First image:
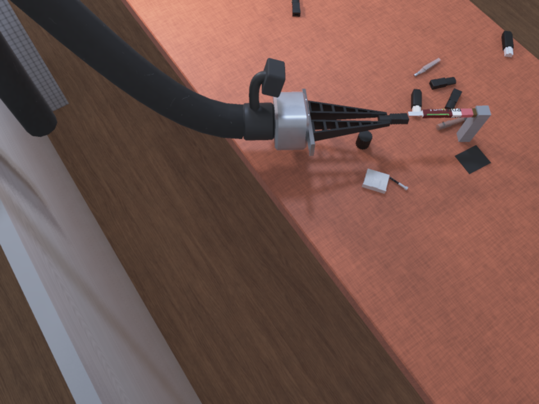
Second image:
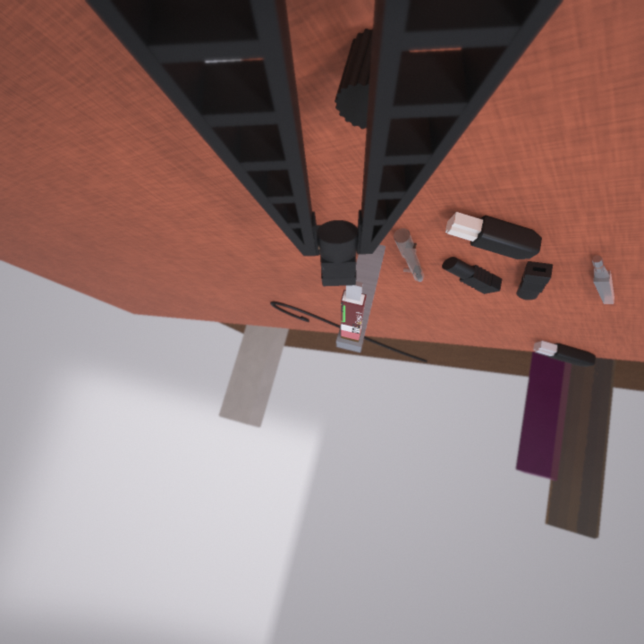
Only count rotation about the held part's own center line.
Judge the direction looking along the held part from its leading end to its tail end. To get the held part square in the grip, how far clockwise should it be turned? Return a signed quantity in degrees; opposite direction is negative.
0
